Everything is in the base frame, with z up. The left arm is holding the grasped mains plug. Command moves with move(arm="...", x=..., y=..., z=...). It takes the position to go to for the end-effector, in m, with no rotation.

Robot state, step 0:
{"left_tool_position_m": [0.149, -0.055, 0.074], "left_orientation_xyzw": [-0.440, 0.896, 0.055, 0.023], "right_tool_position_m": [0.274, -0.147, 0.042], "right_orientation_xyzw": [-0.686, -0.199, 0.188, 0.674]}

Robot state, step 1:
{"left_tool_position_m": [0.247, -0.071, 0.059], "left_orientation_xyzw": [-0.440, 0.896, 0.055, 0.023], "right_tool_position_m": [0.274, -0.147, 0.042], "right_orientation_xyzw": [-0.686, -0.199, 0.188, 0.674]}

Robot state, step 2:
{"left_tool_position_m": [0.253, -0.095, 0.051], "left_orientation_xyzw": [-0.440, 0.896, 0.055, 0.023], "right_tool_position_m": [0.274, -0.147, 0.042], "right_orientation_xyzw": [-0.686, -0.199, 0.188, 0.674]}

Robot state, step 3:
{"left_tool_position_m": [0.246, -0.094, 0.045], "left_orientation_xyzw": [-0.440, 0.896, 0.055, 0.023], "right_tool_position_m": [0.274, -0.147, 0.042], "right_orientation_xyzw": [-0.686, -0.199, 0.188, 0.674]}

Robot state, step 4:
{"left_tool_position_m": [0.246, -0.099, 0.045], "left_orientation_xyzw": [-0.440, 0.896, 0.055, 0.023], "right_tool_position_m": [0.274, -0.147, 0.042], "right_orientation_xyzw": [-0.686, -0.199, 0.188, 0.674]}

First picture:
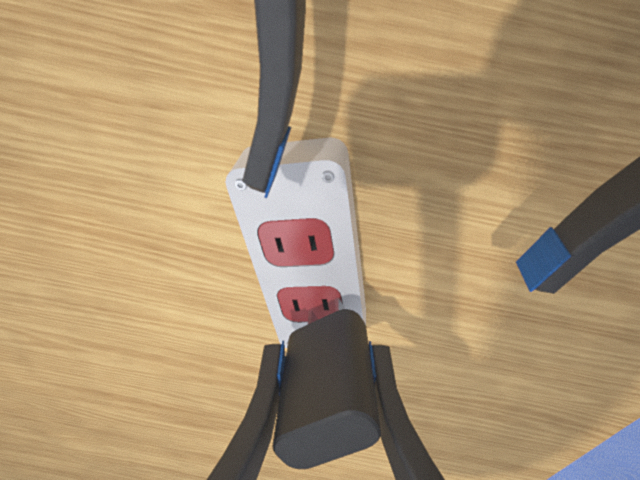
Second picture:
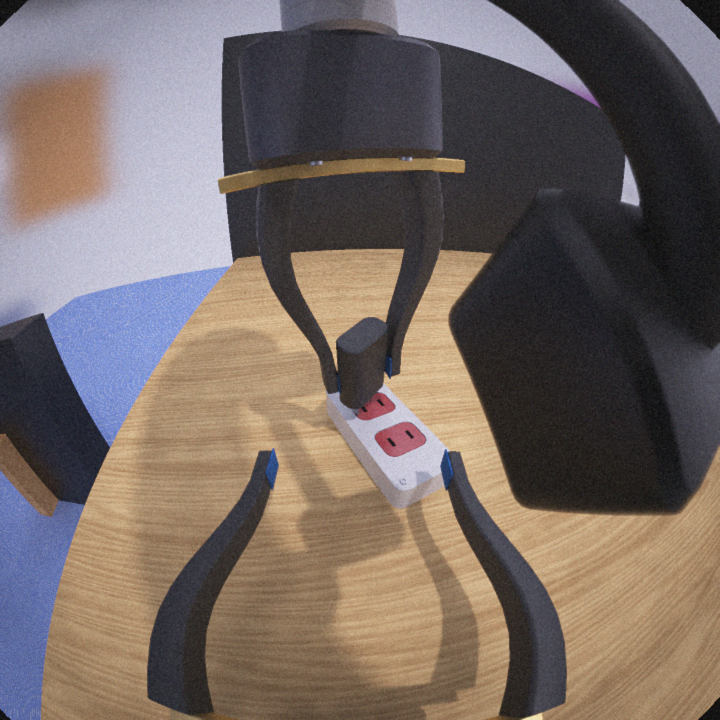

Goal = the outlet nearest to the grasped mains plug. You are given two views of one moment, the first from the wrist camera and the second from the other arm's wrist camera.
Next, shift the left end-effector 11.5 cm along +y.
move(arm="left", x=0.246, y=0.016, z=0.045)

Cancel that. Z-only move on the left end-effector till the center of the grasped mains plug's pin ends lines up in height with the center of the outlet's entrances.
move(arm="left", x=0.246, y=-0.099, z=0.043)
